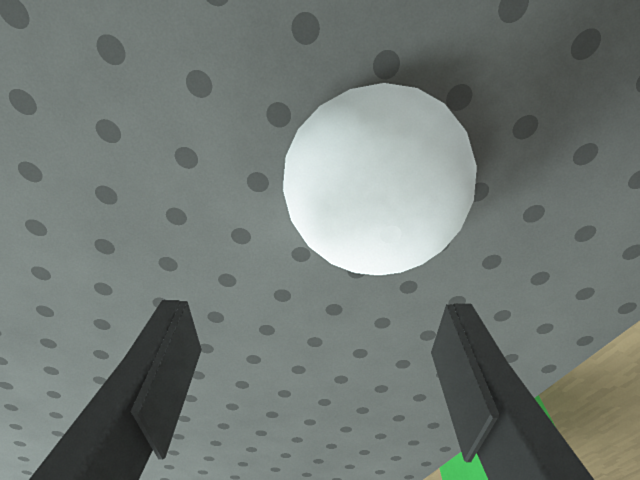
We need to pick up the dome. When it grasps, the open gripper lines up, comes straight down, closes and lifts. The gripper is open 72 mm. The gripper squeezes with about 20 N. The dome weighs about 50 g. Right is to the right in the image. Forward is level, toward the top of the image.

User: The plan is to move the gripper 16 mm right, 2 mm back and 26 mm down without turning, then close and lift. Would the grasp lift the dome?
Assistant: No

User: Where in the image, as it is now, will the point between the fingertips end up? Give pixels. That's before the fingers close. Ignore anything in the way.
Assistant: (362, 273)

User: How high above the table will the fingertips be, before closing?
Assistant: 22 mm

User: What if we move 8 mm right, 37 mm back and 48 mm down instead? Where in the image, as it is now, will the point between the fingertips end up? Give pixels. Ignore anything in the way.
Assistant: (336, 299)

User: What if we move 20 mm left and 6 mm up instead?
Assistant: (244, 343)
